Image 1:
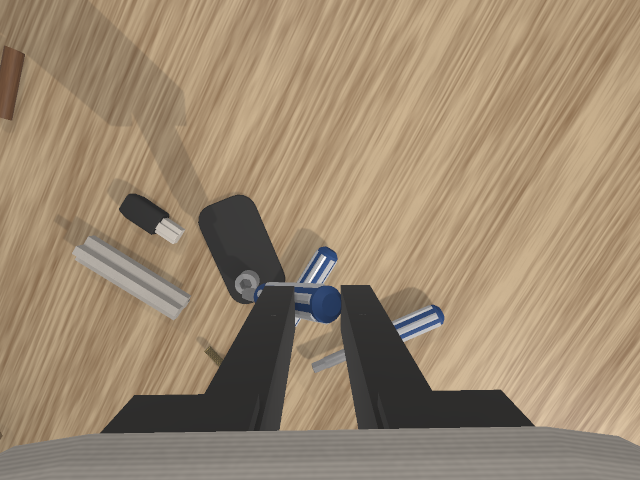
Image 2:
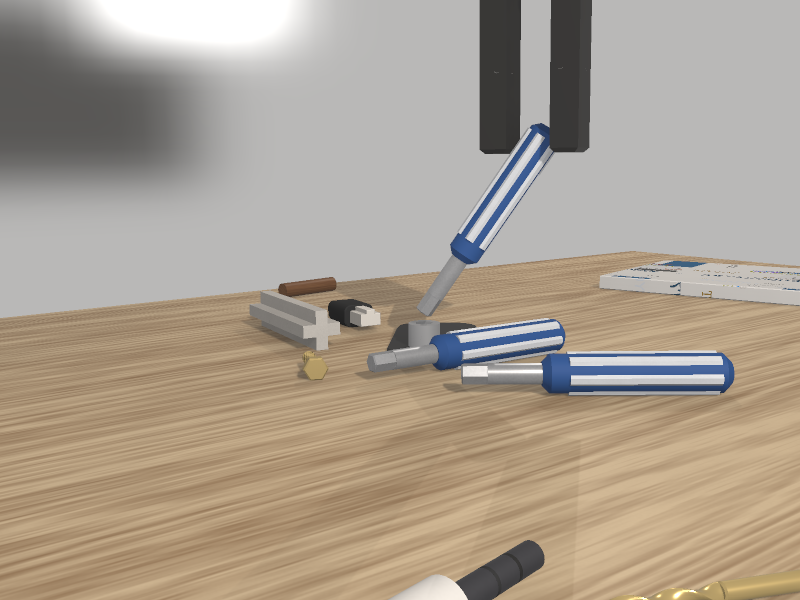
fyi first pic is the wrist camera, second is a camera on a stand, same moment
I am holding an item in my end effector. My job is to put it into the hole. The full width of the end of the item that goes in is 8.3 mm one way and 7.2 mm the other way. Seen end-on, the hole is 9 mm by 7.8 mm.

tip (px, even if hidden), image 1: x=246, y=293
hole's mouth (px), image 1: x=245, y=284
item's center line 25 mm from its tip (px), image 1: x=260, y=295
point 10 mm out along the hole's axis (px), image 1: x=242, y=288
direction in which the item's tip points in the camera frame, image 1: [-0.53, 0.10, 0.84]
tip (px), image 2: x=423, y=312
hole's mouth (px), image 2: x=424, y=322
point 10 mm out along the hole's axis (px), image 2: x=423, y=302
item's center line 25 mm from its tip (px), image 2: x=452, y=269
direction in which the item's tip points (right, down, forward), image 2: [-0.55, 0.82, 0.17]
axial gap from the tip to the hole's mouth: 5.9 mm
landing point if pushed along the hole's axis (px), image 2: x=423, y=324
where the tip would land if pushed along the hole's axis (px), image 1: x=248, y=291
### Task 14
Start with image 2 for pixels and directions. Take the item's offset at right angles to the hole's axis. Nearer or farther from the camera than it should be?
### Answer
nearer
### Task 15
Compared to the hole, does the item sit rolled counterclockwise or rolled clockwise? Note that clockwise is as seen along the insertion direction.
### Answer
clockwise
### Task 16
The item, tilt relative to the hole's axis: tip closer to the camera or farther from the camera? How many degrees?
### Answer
2 degrees farther
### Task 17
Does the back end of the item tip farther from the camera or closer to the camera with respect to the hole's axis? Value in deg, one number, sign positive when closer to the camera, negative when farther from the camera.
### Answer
2
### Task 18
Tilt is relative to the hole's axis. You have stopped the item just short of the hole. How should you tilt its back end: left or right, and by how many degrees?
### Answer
Left, 35°
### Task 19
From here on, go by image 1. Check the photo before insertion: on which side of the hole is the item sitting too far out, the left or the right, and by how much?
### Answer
The right, 1.8 mm
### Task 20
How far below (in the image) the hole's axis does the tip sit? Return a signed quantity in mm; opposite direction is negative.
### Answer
4.9
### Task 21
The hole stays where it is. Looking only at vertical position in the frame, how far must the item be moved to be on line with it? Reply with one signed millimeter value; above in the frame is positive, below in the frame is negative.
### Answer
+4.9 mm
